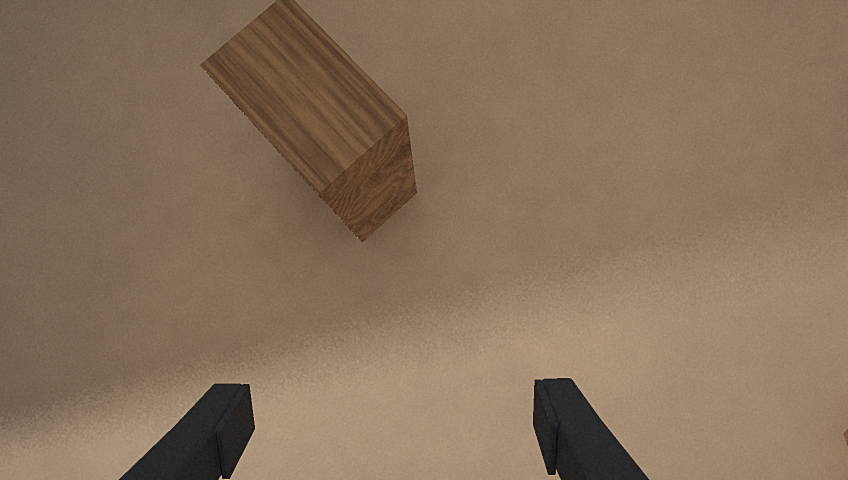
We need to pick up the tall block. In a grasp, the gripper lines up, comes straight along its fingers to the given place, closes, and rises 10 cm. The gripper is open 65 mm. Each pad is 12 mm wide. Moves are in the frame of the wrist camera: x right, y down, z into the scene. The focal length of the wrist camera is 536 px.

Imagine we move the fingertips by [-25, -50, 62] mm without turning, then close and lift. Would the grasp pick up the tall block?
No.

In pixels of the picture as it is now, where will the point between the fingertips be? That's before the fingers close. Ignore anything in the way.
[332, 204]

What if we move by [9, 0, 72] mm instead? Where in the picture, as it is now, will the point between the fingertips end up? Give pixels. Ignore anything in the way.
[427, 343]

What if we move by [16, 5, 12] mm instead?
[458, 408]

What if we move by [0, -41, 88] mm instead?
[405, 231]
